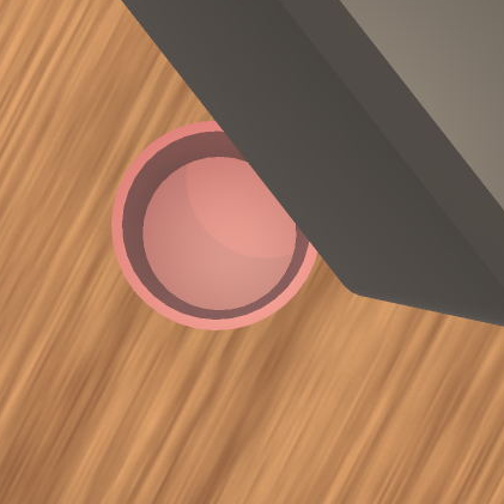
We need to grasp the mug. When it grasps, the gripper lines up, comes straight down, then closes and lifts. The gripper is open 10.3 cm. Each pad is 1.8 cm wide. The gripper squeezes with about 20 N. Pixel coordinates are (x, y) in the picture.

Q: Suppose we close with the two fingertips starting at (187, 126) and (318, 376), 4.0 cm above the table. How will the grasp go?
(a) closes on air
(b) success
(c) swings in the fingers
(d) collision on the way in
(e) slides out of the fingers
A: b
